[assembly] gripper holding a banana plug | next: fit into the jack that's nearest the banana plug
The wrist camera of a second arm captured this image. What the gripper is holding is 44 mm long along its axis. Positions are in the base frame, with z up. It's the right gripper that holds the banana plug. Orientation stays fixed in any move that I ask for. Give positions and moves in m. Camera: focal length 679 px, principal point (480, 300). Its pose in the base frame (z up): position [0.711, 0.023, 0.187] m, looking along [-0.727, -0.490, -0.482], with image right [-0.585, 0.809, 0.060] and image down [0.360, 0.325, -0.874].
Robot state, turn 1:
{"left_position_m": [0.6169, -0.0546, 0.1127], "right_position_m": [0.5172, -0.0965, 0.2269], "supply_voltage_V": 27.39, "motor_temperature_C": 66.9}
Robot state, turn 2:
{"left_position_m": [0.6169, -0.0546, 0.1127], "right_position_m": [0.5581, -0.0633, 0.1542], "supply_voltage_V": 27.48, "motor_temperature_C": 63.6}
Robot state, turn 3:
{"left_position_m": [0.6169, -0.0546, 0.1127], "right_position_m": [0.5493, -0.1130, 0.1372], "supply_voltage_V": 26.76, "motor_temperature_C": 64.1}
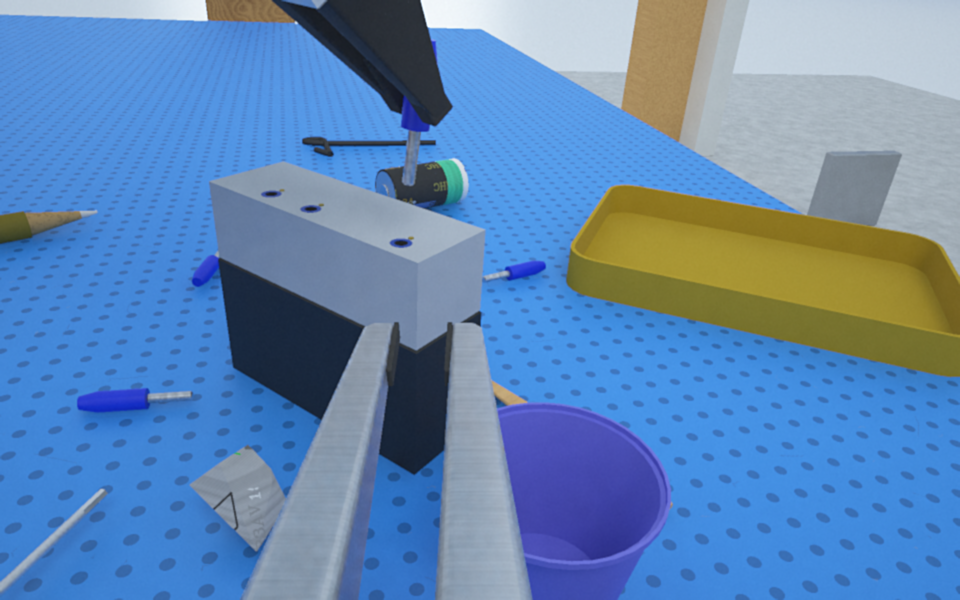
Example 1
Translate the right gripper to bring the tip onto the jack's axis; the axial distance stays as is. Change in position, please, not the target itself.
[-0.0012, -0.0040, 0.0000]
